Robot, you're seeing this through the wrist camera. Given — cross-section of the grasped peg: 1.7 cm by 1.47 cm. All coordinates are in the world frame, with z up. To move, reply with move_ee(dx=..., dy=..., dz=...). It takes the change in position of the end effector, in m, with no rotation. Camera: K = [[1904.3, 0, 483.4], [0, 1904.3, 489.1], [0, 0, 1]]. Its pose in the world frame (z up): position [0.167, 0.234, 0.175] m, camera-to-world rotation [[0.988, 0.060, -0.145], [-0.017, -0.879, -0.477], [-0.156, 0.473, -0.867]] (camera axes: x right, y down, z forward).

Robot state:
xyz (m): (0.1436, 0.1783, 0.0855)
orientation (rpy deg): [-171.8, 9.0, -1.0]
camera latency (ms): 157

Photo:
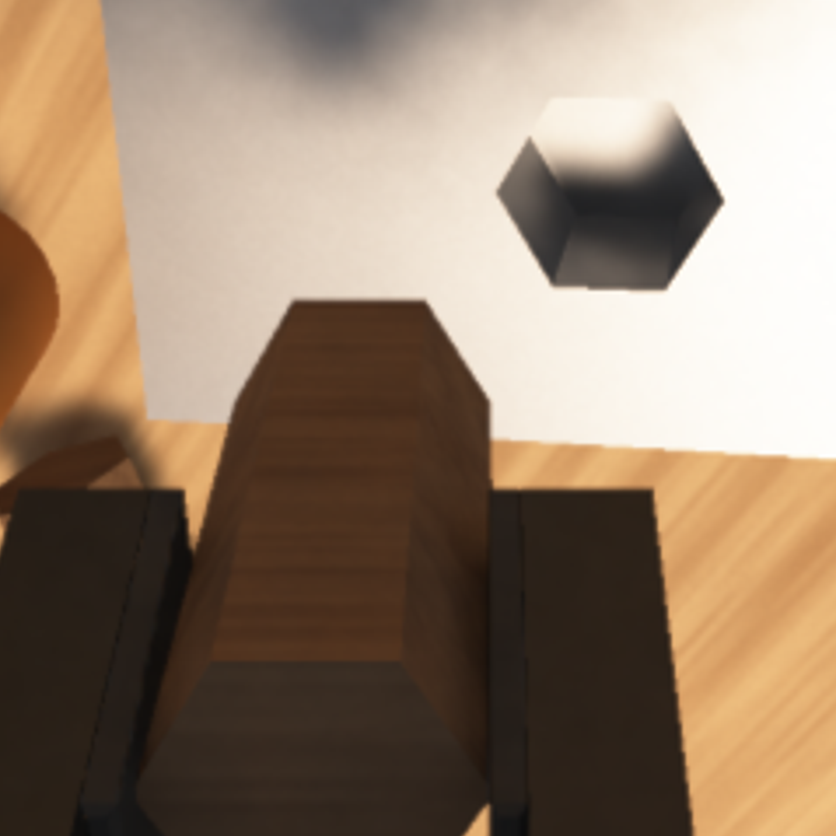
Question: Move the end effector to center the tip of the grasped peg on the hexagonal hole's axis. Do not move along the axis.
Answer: move_ee(dx=0.0120, dy=-0.0009, dz=0.0000)
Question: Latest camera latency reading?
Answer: 157 ms
